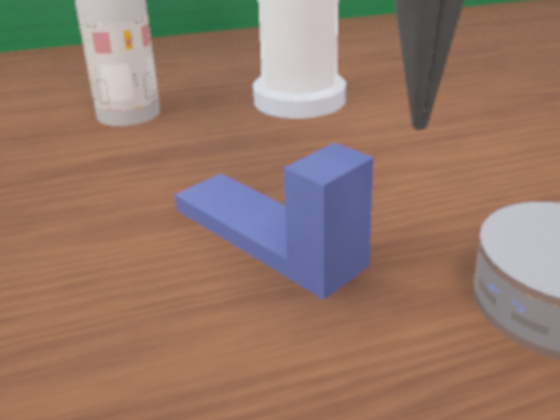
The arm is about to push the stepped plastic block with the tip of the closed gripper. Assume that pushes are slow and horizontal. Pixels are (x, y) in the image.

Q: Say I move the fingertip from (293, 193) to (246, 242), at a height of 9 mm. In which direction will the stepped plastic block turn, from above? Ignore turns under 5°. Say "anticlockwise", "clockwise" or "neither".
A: anticlockwise
